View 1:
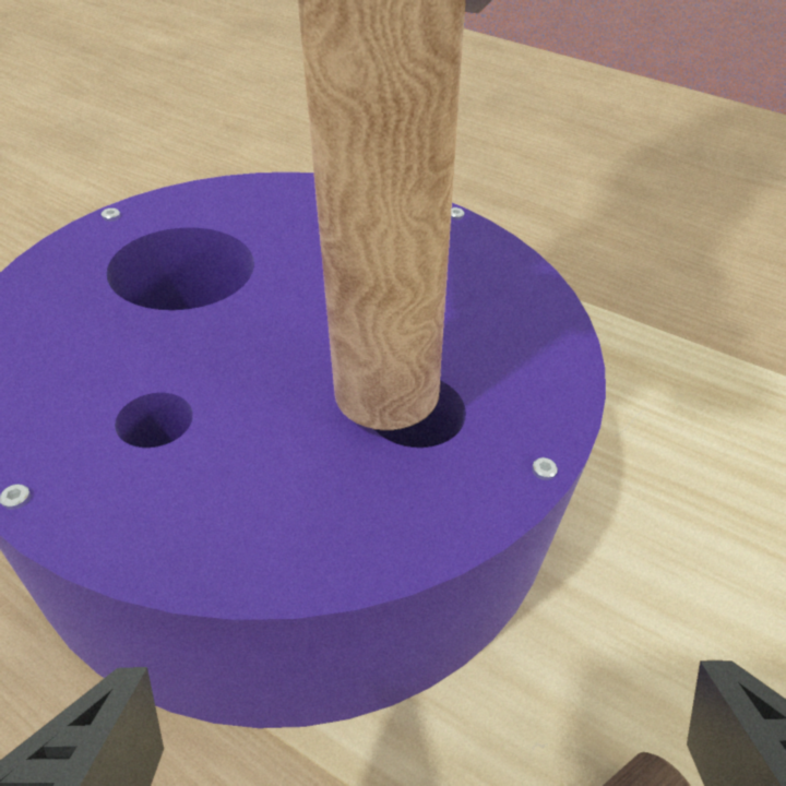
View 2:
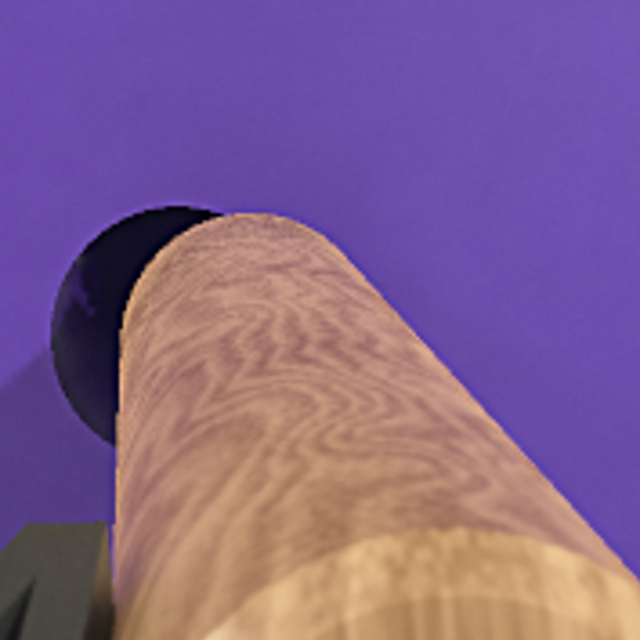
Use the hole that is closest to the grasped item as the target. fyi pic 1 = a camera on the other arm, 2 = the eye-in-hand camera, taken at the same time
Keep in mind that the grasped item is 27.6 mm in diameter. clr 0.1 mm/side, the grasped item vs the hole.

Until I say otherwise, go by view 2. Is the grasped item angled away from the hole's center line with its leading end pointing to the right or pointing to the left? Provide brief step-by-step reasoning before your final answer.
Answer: Leading end at (248, 340)
50 mm back along its center line: (289, 454)
If it were straight, that would be at (246, 456)
The difference has a component of 43.6 px to the right
At about 12.5 px/mm, that's 43.6 / 12.5 = 3.5 mm
Its rear end leans asin(3.5 / 50) = 4° that way, so its leading end points to the left
So: left
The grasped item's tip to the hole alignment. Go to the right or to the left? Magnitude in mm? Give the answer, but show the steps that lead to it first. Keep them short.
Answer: Leading end at (248, 340), hole at (175, 333)
Gap along the axis ≈ 4.9 mm
Pushed straight in, it lands at (248, 332)
Its miss has a component of 72.5 px to the right
Scale that way ≈ 8.98 px/mm
Offset = 72.5 / 8.98 = 8.1 mm
So: 8.1 mm left
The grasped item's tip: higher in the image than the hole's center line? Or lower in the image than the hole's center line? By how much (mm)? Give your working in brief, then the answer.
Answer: Leading end at (248, 340), hole at (175, 333)
Gap along the axis ≈ 4.9 mm
Pushed straight in, it lands at (248, 332)
Its miss has a component of 0.7 px toward the top of the picture
Scale that way ≈ 9.22 px/mm
Offset = 0.7 / 9.22 = 0.1 mm
So: 0.1 mm higher
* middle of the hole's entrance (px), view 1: (415, 408)
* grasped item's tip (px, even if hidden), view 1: (386, 395)
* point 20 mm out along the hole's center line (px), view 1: (422, 354)
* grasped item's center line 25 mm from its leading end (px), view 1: (385, 323)
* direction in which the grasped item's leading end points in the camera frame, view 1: [0.01, 0.70, 0.72]
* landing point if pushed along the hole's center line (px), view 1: (385, 408)
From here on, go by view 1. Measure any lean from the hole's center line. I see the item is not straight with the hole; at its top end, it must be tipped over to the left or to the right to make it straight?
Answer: It must be tipped to the right.
